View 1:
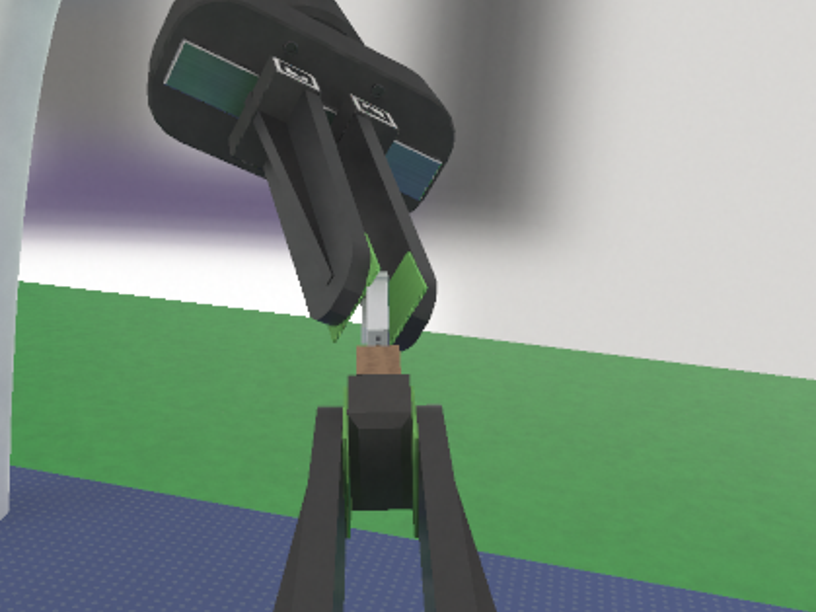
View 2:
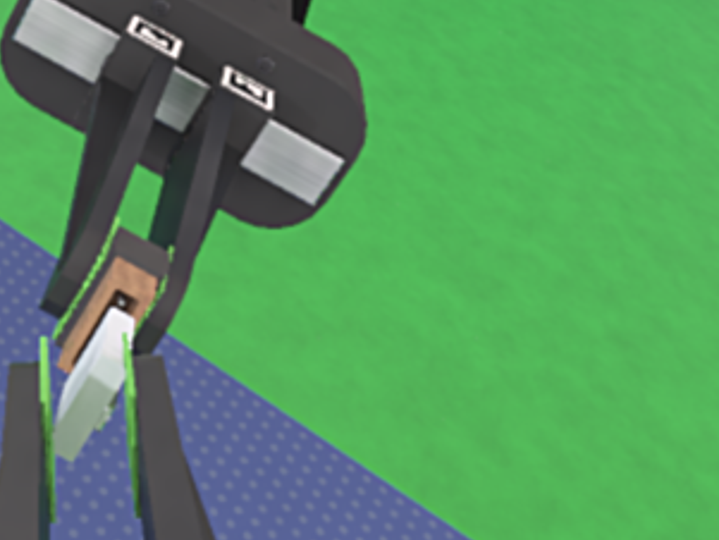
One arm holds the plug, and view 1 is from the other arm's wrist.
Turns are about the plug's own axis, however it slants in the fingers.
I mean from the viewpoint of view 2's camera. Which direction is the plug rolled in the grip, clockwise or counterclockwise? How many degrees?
32 degrees clockwise
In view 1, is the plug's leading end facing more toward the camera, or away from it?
toward
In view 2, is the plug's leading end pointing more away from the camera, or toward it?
away
